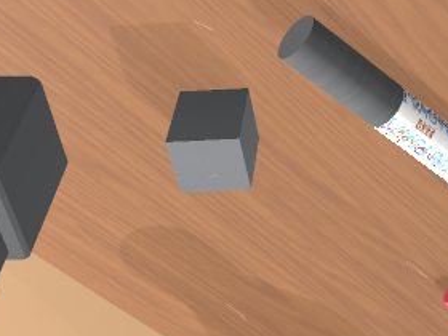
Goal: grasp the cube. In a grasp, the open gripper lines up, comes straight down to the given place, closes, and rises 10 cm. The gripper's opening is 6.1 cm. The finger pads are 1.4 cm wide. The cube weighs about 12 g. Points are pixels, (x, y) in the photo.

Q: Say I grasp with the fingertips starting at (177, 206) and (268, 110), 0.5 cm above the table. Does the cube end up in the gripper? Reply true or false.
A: false
